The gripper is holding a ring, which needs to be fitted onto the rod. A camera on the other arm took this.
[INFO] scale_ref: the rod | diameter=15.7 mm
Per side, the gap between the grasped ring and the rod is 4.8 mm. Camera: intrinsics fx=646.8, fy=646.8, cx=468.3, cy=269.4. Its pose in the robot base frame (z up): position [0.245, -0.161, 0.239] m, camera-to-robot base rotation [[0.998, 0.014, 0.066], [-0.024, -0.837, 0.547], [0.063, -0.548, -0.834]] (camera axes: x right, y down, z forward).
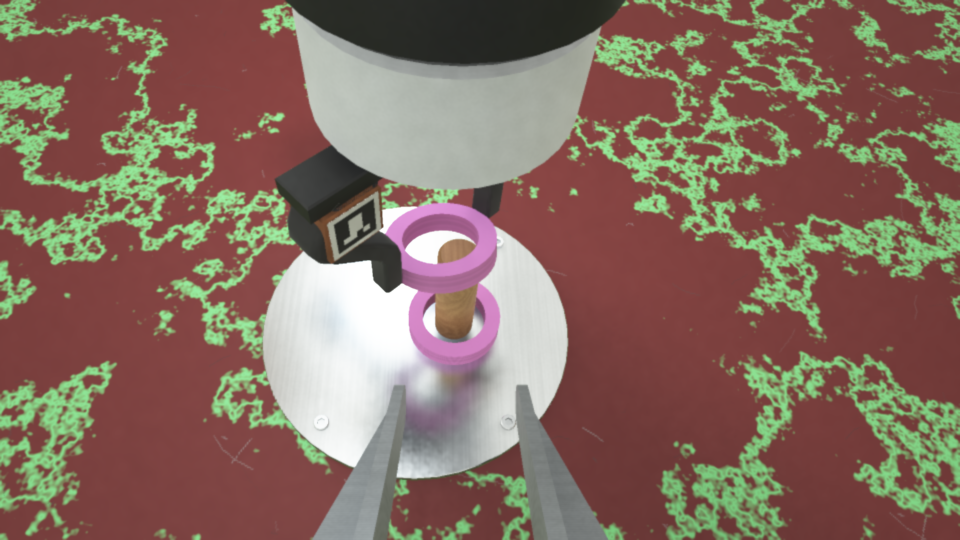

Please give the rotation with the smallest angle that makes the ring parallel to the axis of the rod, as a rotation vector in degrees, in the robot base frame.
[14, 4, 0]
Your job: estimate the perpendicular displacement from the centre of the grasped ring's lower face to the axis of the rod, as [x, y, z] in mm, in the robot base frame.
[6.5, 3.9, 0.0]
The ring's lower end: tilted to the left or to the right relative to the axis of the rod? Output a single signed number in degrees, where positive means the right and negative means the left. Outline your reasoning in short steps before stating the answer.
Lower end at (441, 255)
10 mm back along its center line: (440, 232)
If it were straight, that would be at (442, 237)
The difference has a component of 2.7 px to the left
At about 3.07 px/mm, that's 2.7 / 3.07 = 0.9 mm
Its top leans asin(0.9 / 10) = 5° that way, so its lower end points to the right
So: 5
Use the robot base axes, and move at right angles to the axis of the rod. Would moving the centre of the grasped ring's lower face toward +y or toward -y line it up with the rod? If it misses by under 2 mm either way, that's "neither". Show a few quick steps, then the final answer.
Move to the right ≈ 6.2 mm, along [1.00, -0.07, 0.00]
Move further from the camera ≈ 4.3 mm, along [0.07, 1.00, 0.00]
y: 6.2 × -0.07 + 4.3 × 1.0 = 3.9 mm
So: +y
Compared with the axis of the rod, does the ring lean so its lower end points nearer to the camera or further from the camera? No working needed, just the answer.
Nearer
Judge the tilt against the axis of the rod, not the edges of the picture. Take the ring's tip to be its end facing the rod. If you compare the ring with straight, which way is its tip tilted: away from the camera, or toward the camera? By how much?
Toward the camera, 13 degrees
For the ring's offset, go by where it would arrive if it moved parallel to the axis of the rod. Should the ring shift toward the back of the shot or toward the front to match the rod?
Toward the back
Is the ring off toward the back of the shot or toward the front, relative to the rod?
Toward the front
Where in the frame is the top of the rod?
(459, 254)
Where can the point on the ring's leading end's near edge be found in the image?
(436, 294)
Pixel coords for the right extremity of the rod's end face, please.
(478, 255)
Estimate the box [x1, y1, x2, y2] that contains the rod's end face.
[441, 239, 478, 270]
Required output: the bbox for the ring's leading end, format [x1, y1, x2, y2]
[386, 220, 496, 294]
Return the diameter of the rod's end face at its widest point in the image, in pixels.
38 px
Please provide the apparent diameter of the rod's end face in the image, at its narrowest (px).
31 px
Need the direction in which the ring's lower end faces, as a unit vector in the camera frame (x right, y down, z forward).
[0.02, 0.73, 0.68]
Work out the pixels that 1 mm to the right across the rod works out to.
2.9
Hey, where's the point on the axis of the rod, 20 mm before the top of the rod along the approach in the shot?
(462, 219)
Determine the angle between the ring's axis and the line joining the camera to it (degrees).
48°
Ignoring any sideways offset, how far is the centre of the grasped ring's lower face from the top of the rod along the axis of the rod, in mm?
5.2 mm
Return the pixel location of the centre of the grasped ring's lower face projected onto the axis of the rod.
(460, 246)
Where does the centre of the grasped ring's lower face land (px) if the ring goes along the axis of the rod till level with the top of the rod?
(441, 263)
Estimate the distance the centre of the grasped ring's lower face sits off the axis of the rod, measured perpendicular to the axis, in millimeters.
7.5 mm
